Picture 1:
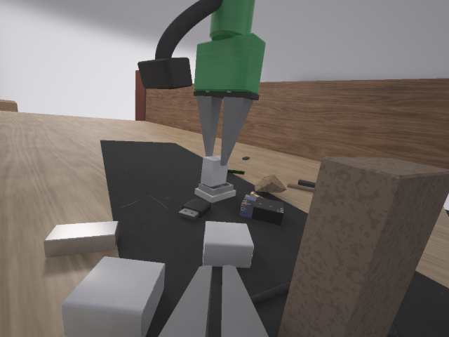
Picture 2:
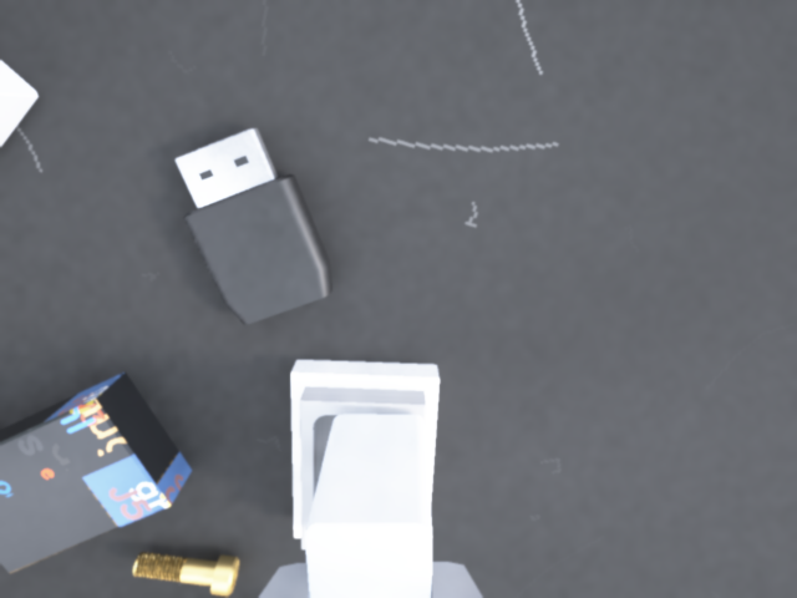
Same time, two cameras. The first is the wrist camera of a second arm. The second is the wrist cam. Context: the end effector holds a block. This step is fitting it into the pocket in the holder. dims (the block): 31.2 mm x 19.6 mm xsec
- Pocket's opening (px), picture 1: [216, 184]
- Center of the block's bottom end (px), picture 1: [213, 182]
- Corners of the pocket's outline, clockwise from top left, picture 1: [201, 183], [219, 180], [230, 184], [213, 189]
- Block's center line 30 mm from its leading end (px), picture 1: [216, 161]
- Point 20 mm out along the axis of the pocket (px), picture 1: [218, 170]
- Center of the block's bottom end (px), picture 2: [379, 476]
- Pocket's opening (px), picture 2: [361, 481]
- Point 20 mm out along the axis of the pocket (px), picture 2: [354, 546]
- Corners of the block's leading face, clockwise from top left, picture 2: [332, 413], [424, 414], [423, 535], [338, 534]
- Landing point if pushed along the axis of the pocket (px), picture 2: [379, 473]
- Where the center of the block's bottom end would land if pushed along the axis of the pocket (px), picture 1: [213, 183]

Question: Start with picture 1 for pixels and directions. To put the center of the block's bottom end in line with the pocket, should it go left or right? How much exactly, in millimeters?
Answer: Right, 4.6 mm

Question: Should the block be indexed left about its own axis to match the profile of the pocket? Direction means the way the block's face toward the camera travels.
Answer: Yes

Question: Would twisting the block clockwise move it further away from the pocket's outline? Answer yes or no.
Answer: No

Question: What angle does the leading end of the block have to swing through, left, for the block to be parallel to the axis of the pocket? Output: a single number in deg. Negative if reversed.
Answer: -1

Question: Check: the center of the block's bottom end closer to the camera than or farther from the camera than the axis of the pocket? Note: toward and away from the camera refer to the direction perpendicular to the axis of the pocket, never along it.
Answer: Farther

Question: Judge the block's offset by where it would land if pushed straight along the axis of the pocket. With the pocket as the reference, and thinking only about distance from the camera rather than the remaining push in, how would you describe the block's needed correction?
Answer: Closer to the camera

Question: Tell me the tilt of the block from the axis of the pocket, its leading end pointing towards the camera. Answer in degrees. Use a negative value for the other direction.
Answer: -1

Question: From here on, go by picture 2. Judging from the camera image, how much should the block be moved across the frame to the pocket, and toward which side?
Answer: 4.1 mm toward the left

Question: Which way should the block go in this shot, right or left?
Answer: It should go left.
